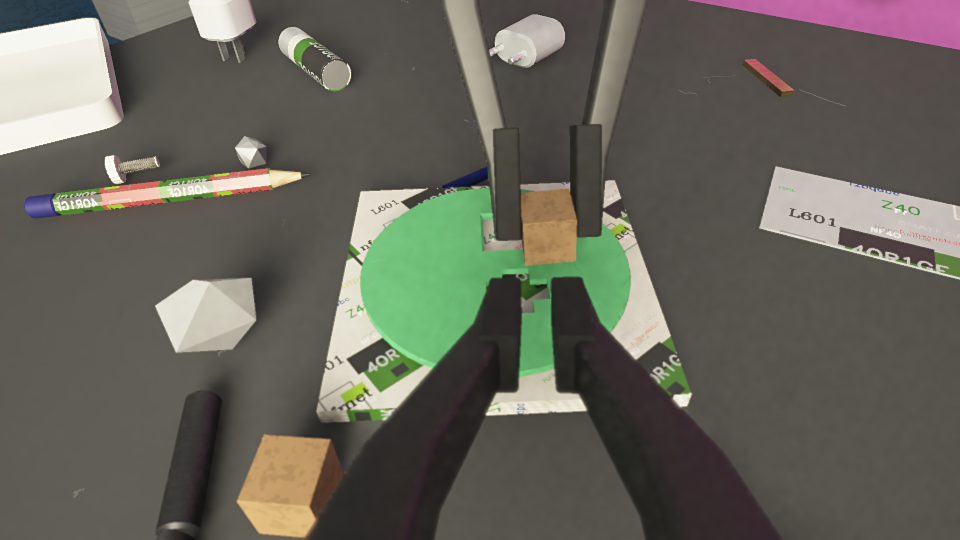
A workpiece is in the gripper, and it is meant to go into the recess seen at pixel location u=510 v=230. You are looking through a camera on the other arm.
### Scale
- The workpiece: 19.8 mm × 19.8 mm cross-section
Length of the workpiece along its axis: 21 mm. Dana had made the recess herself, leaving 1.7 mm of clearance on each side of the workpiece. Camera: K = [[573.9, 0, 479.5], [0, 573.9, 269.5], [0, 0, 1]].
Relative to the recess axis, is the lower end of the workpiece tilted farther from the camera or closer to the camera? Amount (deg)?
0°
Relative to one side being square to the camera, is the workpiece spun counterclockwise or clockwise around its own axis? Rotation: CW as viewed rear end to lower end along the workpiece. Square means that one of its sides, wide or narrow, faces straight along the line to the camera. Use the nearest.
counterclockwise
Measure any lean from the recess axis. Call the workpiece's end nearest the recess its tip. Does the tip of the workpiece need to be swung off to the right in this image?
No.
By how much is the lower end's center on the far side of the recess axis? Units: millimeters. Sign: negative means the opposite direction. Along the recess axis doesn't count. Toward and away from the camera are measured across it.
-13.6
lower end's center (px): [547, 247]
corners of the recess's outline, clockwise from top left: [482, 214], [534, 212], [540, 246], [484, 249]
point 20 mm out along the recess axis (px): [510, 191]
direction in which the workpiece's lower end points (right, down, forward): [0.09, 0.72, 0.68]
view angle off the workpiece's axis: 49°
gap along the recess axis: 3.0 mm
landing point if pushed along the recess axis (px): [547, 252]
